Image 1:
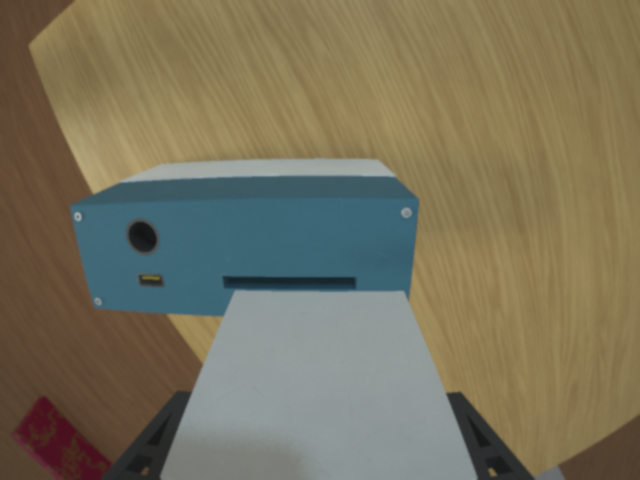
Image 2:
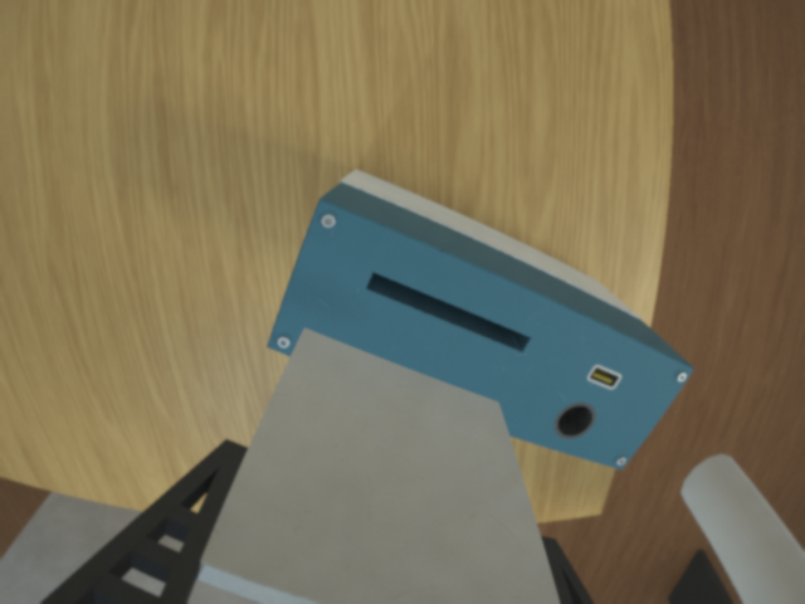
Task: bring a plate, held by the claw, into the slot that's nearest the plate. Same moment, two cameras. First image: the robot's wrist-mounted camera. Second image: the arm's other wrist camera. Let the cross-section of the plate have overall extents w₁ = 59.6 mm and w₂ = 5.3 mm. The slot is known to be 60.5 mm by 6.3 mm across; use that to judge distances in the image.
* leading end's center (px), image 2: (401, 374)
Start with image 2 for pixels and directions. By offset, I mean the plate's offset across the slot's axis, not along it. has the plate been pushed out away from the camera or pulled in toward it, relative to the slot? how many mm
pushed out away from the camera, 2.5 mm
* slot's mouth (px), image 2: (451, 314)
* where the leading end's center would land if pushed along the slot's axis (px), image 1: (319, 260)
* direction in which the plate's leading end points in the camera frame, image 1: [0.00, -0.35, 0.94]
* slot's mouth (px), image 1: (289, 283)
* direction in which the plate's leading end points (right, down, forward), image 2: [0.00, -0.36, 0.93]
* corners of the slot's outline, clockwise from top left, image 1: (222, 276), (357, 277), (356, 289), (224, 288)
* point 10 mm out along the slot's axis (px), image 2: (454, 326)
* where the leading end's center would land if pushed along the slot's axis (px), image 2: (402, 327)
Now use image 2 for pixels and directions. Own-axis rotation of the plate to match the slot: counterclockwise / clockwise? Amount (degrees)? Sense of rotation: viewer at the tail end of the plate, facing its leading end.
0°
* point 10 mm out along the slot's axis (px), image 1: (287, 294)
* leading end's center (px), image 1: (319, 298)
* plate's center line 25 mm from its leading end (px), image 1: (319, 340)
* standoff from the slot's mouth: 32.4 mm
